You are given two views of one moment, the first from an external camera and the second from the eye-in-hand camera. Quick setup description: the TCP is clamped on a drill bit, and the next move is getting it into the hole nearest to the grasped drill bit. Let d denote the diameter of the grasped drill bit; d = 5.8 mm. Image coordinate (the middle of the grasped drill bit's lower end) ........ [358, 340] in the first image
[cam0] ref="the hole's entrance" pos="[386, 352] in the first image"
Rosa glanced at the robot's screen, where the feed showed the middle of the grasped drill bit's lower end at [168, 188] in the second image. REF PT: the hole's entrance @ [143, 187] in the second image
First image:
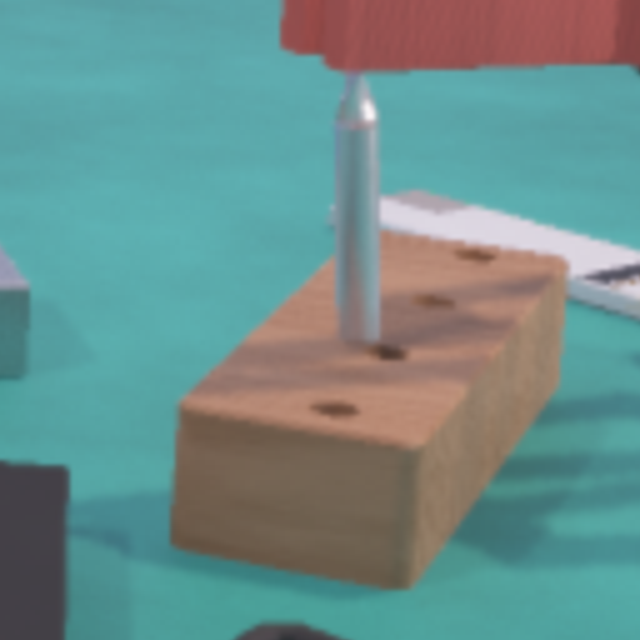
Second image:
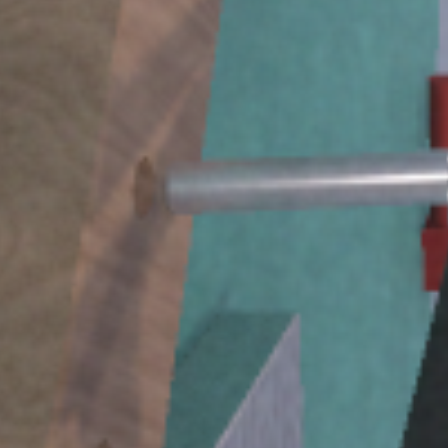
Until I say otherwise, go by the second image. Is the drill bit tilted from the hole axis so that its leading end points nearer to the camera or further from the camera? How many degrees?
nearer, 5°

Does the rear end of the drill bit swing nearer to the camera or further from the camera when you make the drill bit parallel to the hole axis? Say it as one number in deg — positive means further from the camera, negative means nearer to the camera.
-5

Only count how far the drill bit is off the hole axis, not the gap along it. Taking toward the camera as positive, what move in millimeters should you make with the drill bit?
3.7 mm

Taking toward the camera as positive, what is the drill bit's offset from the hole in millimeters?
-3.7 mm
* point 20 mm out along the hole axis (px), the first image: [397, 211]
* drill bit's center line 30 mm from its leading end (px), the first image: [356, 130]
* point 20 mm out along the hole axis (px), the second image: [327, 191]
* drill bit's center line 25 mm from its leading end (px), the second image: [395, 178]
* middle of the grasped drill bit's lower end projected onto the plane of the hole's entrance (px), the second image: [155, 188]
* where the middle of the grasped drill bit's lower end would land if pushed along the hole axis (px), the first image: [357, 350]
